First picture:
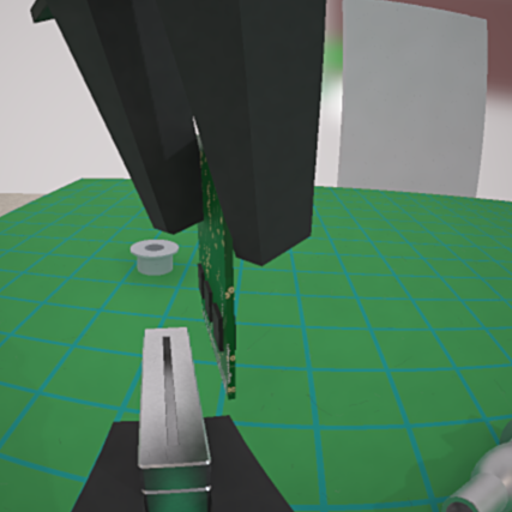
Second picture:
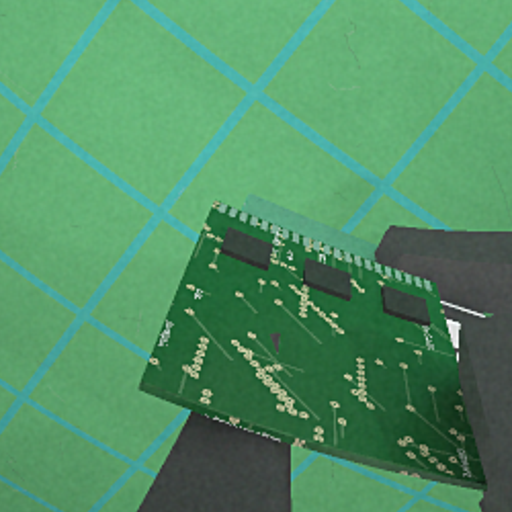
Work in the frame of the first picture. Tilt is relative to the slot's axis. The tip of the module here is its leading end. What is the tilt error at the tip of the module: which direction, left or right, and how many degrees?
Right, 2°

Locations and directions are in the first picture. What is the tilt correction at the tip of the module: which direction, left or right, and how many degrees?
Left, 2°

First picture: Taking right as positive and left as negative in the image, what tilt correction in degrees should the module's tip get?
-2°

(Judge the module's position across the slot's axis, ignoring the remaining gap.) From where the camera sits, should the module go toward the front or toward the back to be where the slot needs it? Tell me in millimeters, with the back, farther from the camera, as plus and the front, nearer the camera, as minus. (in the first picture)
-12 mm

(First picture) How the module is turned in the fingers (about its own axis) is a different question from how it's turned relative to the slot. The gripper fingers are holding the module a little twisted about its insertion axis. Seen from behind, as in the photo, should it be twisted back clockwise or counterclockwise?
Counterclockwise

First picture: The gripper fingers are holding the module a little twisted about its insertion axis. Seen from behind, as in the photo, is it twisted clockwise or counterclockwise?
Clockwise

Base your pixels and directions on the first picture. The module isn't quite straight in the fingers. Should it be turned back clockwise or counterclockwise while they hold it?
It should be turned back counterclockwise, 27 degrees.

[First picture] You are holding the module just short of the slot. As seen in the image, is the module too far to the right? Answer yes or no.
Yes
